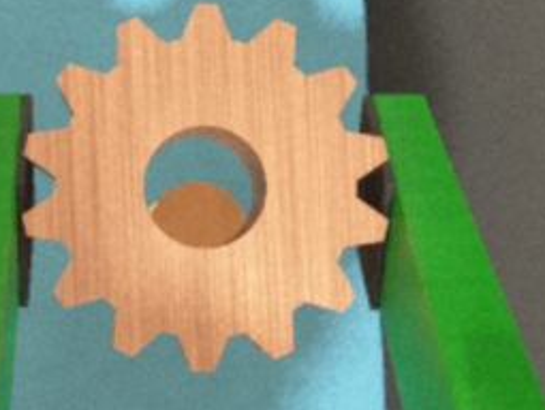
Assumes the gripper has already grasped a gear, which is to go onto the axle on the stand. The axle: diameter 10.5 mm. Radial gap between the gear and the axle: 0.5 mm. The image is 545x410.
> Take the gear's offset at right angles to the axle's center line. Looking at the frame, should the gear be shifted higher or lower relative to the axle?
Lower
